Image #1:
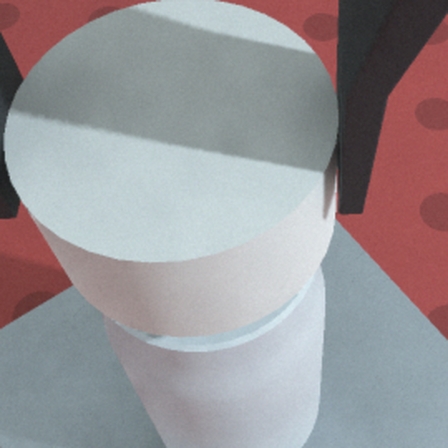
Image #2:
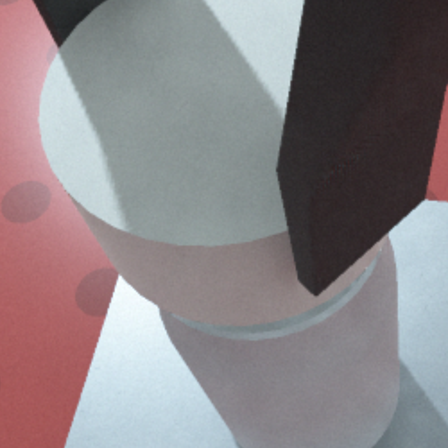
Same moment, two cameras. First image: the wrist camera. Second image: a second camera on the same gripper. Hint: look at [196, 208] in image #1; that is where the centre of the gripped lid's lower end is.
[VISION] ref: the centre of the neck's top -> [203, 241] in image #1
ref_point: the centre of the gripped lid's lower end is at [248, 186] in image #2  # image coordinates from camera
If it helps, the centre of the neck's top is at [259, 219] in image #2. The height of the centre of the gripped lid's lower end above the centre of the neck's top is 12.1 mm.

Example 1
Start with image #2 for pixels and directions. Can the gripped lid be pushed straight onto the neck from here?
Yes. It's lined up and straight, so push it straight on.
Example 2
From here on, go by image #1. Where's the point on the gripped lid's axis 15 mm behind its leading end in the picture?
[184, 163]
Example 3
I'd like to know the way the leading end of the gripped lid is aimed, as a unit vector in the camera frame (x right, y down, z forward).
[0.01, 0.50, 0.87]
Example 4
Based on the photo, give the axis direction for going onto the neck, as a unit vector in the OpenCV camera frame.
[-0.01, 0.51, 0.86]
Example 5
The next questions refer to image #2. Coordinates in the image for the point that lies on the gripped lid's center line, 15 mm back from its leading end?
[235, 137]
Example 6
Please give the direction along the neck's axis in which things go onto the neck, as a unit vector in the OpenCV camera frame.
[0.03, 0.50, 0.86]
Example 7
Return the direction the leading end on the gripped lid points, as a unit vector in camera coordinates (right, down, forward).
[0.01, 0.50, 0.87]
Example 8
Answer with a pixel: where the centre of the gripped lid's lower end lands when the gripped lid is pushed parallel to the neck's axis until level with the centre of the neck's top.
[259, 219]
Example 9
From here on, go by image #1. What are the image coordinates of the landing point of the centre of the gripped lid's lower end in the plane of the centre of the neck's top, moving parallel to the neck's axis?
[203, 240]
